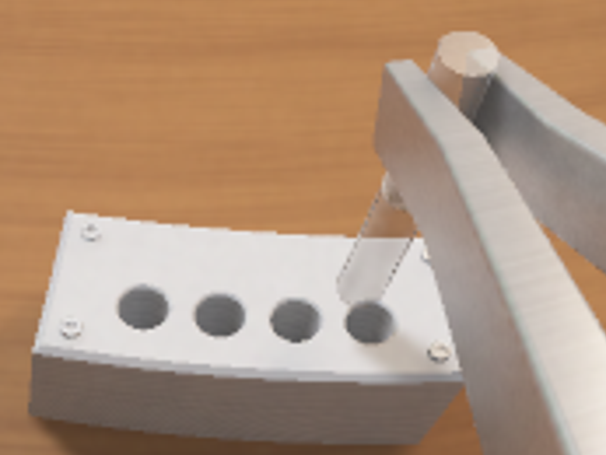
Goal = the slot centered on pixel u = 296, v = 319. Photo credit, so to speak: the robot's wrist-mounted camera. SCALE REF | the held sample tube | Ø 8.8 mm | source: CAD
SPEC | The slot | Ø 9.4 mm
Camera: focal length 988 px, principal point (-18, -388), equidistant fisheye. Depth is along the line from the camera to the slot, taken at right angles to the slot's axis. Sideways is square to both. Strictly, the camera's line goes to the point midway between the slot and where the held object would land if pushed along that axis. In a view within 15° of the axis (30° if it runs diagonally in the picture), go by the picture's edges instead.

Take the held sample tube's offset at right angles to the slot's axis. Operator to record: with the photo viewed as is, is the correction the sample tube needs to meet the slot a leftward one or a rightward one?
Leftward
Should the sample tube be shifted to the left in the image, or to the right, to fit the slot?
It should be shifted to the left.
